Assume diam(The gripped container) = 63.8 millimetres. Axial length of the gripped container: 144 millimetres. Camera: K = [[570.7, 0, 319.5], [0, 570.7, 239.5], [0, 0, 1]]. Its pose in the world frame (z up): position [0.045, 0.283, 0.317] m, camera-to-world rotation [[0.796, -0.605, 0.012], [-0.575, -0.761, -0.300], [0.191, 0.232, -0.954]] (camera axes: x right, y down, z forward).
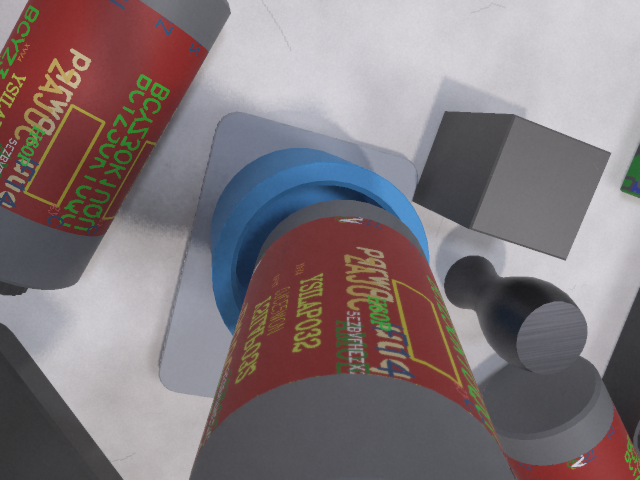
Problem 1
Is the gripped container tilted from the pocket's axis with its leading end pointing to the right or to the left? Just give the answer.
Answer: Right
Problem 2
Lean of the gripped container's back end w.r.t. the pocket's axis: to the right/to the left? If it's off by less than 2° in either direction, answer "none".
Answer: Left
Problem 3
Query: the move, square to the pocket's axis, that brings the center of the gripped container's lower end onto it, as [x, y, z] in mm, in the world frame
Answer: [-3.2, 2.8, 0.0]
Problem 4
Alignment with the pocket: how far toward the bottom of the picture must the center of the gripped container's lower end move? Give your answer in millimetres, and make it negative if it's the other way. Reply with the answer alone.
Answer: 0
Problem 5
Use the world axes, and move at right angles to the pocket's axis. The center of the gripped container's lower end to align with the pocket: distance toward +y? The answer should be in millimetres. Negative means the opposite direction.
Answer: 3
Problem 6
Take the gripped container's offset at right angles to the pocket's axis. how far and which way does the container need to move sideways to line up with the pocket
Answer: 4 mm left
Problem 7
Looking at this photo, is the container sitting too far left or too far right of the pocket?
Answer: It's sitting too far right.
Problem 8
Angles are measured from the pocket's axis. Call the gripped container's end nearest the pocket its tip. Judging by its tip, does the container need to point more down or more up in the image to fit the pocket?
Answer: down
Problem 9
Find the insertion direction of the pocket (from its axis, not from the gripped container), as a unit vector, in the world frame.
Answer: [0.00, 0.00, -1.00]
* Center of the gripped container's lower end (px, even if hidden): (341, 280)
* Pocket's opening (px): (324, 273)
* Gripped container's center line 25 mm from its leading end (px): (342, 313)
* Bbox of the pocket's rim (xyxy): [237, 186, 408, 354]
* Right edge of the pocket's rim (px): (408, 268)
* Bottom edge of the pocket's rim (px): (324, 353)
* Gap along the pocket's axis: 9 mm
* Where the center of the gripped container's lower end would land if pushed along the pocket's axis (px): (335, 273)
